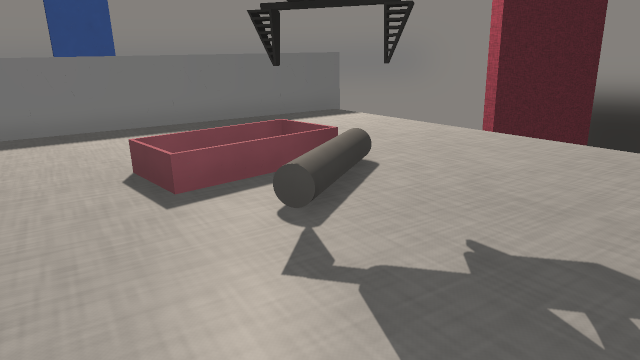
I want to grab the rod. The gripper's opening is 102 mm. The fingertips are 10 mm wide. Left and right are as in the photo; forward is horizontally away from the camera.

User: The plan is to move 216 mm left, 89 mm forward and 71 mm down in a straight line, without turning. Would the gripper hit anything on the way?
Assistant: No.
